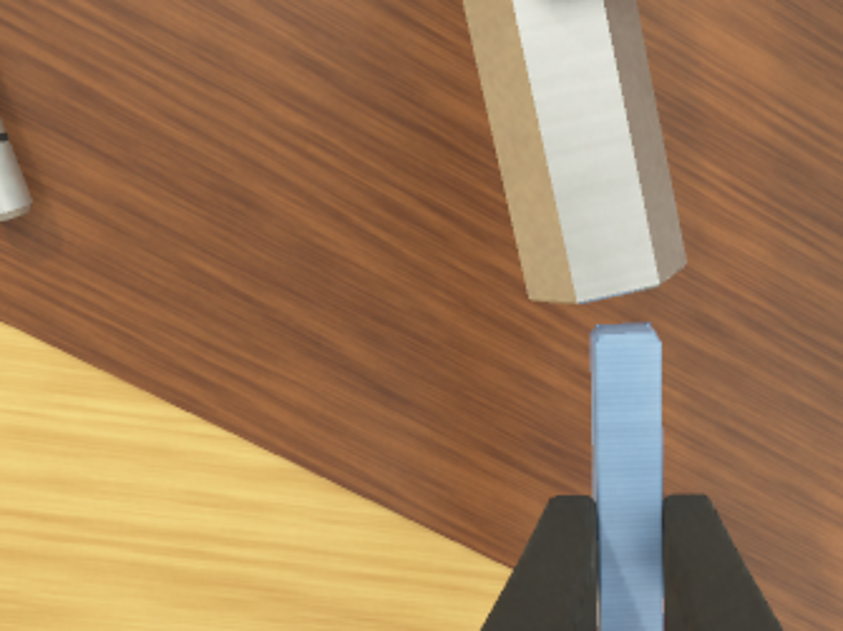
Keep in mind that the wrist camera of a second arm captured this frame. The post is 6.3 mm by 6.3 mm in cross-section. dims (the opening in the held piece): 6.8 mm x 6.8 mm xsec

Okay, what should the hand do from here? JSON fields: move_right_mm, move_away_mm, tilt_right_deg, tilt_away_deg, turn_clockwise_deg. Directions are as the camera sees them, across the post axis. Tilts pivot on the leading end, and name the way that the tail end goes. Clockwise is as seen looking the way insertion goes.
{"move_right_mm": 1.5, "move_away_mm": -3.5, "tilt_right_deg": 11, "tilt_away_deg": 0, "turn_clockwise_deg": 3}
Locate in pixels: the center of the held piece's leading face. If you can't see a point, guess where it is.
[608, 283]
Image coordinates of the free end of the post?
[625, 328]
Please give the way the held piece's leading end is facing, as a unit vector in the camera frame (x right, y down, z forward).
[0.19, 0.94, 0.27]
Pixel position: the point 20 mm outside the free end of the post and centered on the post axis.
[622, 116]
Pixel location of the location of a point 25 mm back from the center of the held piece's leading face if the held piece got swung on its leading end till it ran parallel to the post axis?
[605, 19]
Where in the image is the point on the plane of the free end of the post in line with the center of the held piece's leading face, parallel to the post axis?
[609, 320]
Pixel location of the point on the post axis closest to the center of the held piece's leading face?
[624, 290]
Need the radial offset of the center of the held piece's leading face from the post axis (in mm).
3.8 mm
